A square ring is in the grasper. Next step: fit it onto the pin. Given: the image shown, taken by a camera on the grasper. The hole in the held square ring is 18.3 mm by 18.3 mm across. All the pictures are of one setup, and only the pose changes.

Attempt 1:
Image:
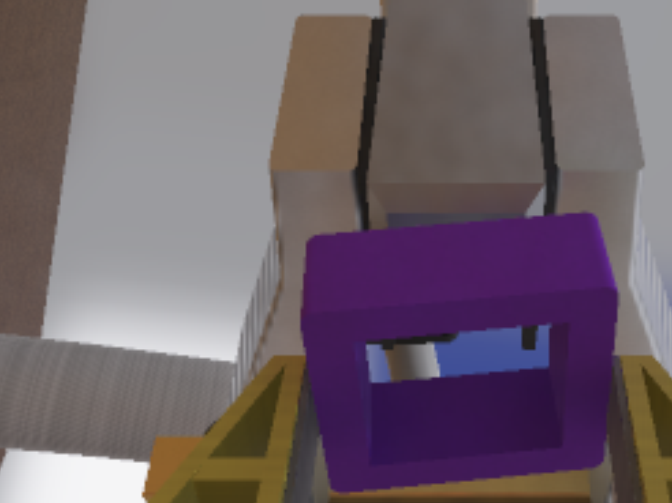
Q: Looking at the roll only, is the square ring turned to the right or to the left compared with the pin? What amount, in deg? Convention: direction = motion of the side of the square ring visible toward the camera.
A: 2° left

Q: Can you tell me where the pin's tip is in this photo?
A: (456, 260)

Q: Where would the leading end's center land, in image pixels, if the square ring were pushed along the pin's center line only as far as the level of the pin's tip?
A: (457, 284)

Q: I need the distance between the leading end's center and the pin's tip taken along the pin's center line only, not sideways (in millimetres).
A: 3.8

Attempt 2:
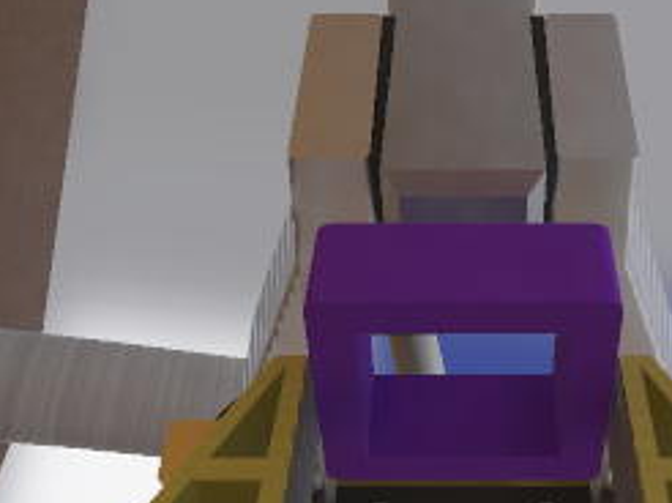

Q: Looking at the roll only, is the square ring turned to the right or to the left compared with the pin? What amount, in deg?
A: 0°

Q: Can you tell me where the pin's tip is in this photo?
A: (463, 241)

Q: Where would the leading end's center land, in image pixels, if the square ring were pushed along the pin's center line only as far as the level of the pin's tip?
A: (463, 241)

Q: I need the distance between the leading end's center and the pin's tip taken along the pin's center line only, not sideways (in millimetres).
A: 9.3
